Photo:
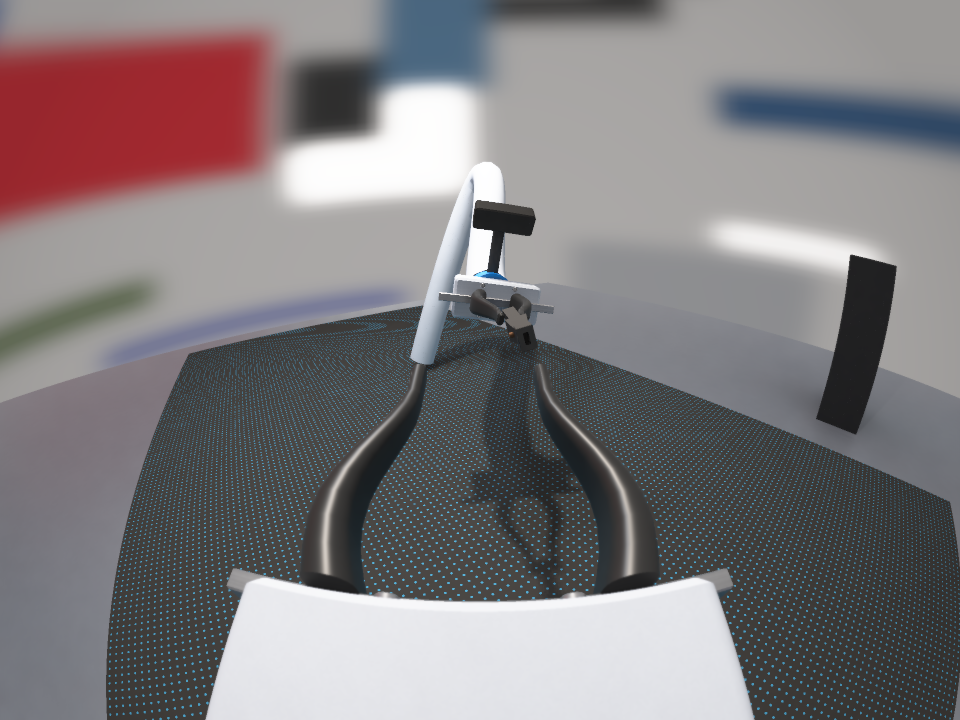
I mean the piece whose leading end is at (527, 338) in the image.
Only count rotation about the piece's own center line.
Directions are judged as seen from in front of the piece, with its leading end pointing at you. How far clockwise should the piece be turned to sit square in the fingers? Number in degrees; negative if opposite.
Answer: 24
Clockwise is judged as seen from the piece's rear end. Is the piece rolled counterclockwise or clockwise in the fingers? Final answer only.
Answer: Clockwise
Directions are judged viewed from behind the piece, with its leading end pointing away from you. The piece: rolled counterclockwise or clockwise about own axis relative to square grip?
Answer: Clockwise
